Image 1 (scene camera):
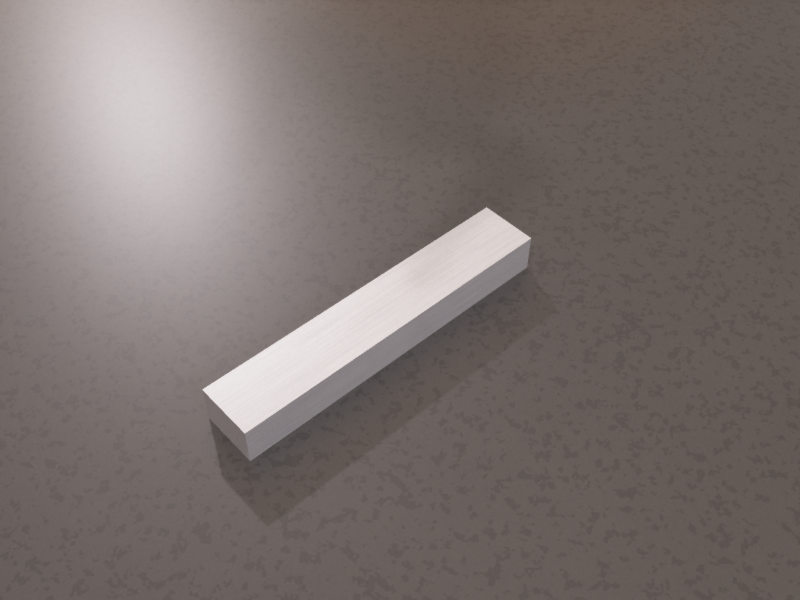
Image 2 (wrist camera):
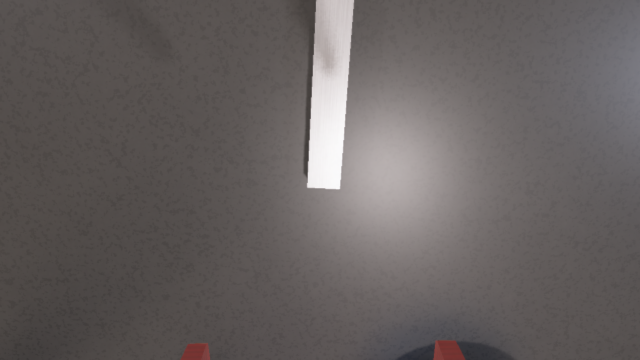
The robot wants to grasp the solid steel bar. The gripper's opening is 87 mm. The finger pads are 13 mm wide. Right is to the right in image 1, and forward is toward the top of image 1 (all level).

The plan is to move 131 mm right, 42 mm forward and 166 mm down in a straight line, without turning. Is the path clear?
Yes.
